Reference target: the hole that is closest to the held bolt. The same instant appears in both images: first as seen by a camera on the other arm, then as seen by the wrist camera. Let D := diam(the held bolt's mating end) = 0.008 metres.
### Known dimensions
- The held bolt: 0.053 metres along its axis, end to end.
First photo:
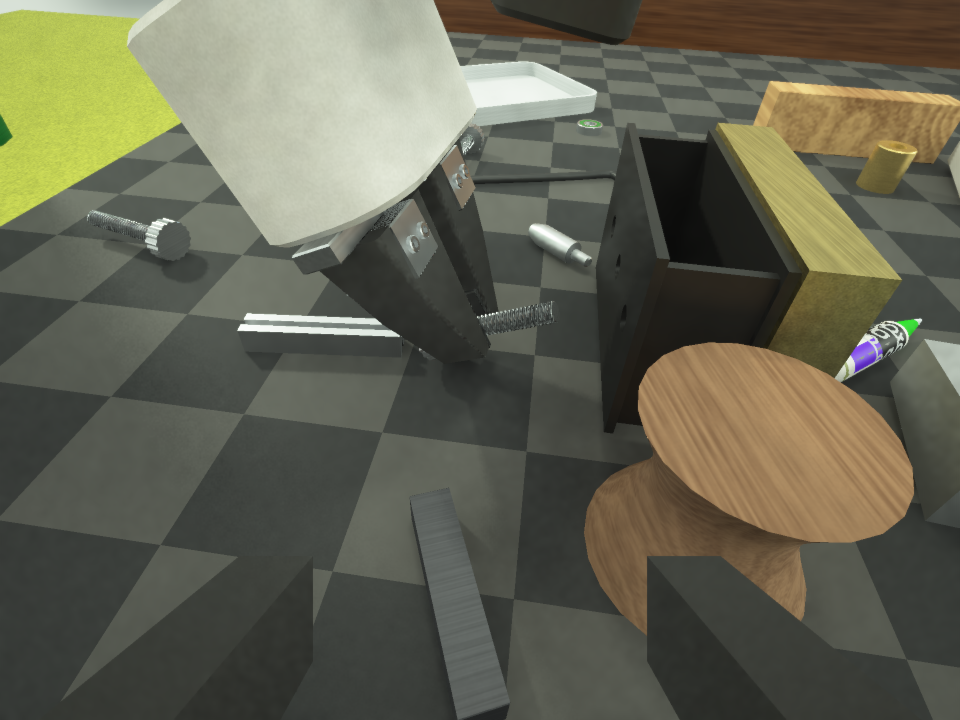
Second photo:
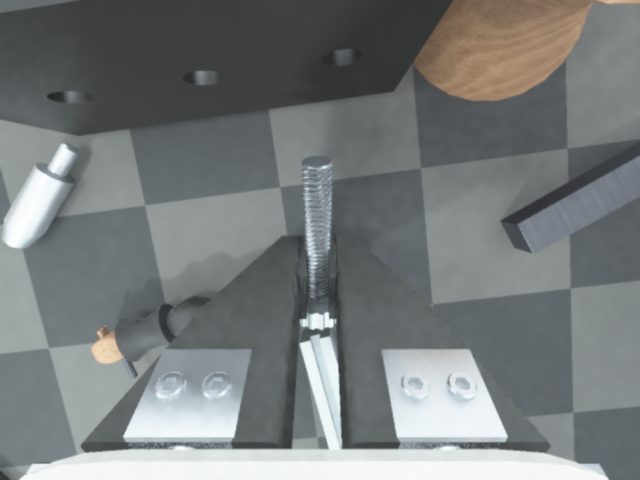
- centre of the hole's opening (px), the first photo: (623, 318)
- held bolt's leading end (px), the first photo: (555, 311)
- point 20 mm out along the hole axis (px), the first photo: (560, 311)
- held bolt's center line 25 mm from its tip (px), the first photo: (491, 324)
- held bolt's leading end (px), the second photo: (317, 161)
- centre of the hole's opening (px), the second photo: (341, 58)
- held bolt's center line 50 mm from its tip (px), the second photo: (318, 301)
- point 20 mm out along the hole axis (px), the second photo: (351, 149)
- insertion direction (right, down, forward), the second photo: [-0.13, -0.98, -0.15]
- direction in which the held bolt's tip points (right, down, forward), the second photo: [0.00, -0.82, -0.58]
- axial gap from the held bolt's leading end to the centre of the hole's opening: 20.9 mm
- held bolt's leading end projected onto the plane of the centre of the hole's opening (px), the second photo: (306, 73)
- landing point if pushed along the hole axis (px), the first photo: (617, 318)

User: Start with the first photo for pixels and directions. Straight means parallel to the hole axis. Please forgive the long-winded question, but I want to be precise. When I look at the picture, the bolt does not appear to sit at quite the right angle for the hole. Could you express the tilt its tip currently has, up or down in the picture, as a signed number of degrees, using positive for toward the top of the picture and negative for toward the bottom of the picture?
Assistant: +16.7°

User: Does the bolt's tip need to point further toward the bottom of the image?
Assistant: Yes

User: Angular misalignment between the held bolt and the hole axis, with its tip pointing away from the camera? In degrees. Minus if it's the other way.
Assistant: -22.2

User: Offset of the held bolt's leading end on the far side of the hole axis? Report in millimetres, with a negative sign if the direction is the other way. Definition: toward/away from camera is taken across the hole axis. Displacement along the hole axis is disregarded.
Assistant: 10.7

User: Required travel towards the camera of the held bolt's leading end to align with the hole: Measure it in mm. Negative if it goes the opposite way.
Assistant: 10.7

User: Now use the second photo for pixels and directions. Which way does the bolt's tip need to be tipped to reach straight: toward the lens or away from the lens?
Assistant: Away from the lens, by 26.5°.
